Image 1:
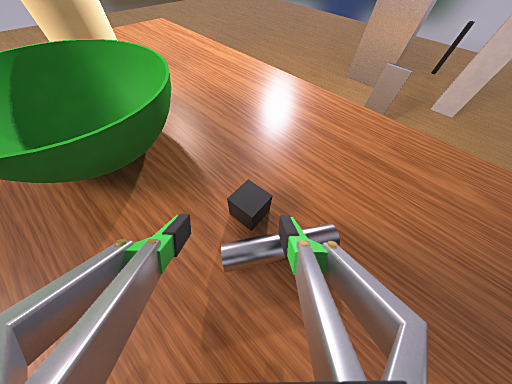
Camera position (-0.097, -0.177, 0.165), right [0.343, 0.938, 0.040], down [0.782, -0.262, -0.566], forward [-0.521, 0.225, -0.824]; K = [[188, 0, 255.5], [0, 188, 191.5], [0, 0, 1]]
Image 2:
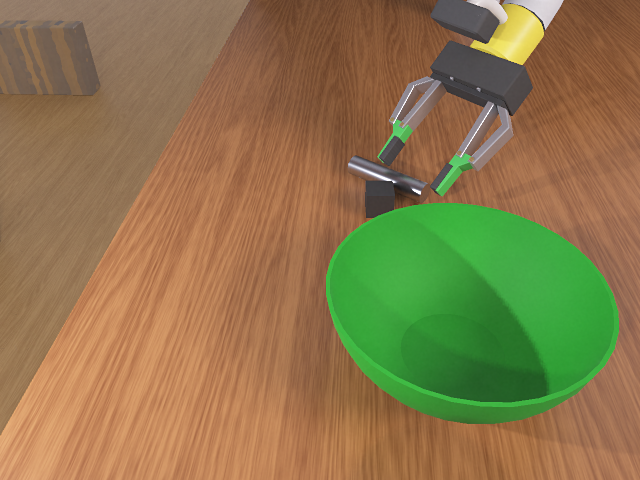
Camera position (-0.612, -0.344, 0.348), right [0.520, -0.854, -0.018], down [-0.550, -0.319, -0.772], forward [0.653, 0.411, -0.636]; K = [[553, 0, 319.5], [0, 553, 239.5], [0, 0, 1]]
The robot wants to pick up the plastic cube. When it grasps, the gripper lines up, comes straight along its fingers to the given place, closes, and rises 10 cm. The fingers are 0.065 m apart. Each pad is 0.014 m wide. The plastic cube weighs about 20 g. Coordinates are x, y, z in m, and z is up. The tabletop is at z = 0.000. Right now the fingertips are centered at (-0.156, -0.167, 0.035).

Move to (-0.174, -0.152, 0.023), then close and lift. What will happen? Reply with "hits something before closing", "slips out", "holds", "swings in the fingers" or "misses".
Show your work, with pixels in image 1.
Open fingertips: (208, 207) and (283, 208)
Their height above the table: 0.023 m
Way in: clear.
The fingers overlap it by 0.012 m from their tips.
They meet a corner or a slope.
That's too steep for friction to hold.
Answer: slips out

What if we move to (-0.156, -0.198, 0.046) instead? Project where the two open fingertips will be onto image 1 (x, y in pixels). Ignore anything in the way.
(137, 231) and (237, 233)

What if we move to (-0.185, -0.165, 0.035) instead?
(186, 193) and (266, 194)

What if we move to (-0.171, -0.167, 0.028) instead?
(190, 212) and (270, 213)

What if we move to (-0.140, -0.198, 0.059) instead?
(125, 249) and (244, 250)

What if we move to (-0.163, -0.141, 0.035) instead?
(222, 206) and (304, 208)

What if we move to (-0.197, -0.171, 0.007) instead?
(186, 201) and (254, 202)

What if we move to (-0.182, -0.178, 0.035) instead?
(171, 199) and (253, 201)
